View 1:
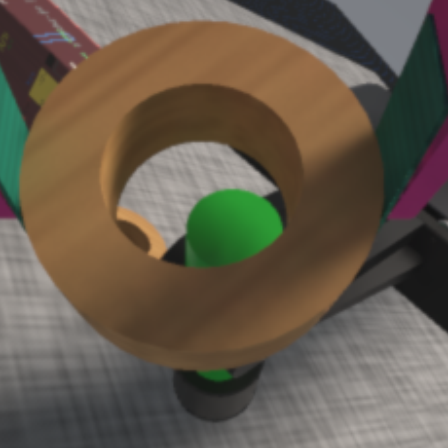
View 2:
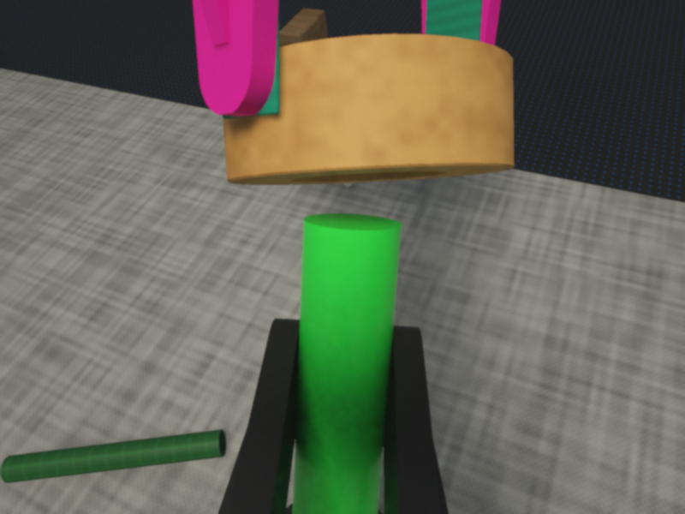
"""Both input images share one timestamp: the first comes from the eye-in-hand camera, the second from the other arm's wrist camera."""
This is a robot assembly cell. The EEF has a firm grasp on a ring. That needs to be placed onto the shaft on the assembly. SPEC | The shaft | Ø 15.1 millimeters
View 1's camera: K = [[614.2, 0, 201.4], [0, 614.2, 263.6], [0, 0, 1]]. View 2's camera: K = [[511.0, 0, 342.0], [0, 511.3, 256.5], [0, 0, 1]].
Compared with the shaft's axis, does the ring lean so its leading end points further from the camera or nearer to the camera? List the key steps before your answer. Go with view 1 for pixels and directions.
If it were straight, the ring would be seen about 32° from end-on
It's seen about 22° from end-on
Its rear end leans 32 - 22 = 10° nearer to the camera, so its leading end points further from the camera
=> further
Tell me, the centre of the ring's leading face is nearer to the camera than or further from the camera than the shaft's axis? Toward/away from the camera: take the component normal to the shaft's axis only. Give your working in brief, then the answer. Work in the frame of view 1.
View 1: leading end at (201, 217), shaft at (234, 228)
View 2: leading end at (368, 177), shaft at (352, 221)
Let g be the gap along the axis, d the offset away from view 1's camera, and s the offset to the right in view 1
s ≈ -5.0 mm
In view 1 it looks 1.0 mm out along the axis: 0.51 g + 0.86 d + 0.04 s = 1.0
In view 2 it looks 7.2 mm out along the axis: 0.99 g - 0.12 d - 0.11 s = 7.2
Solving: g = 6.4 mm, d = -2.4 mm
=> nearer
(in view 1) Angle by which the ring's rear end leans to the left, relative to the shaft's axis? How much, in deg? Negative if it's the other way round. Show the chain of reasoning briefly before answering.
Leading end at (201, 217)
10 mm back along its center line: (201, 188)
If it were straight, that would be at (203, 177)
The difference has a component of 0.4 px to the left
At about 7.65 px/mm, that's 0.4 / 7.65 = 0.1 mm
Its rear end leans asin(0.1 / 10) = 1° that way, so its leading end points to the right
=> 1
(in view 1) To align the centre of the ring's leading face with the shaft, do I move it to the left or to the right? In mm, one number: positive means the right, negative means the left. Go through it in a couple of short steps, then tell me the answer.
Leading end at (201, 217), shaft at (234, 228)
Gap along the axis ≈ 6.5 mm
Pushed straight on, it lands at (201, 239)
Its miss has a component of 32.1 px to the left
Scale that way ≈ 6.42 px/mm
Offset = 32.1 / 6.42 = 5.0 mm
=> 5.0
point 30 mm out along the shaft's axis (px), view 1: (251, 94)
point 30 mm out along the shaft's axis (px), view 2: (365, 10)
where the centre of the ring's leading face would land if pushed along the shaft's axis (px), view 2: (365, 216)
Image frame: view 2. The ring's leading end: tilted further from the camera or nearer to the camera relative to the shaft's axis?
nearer
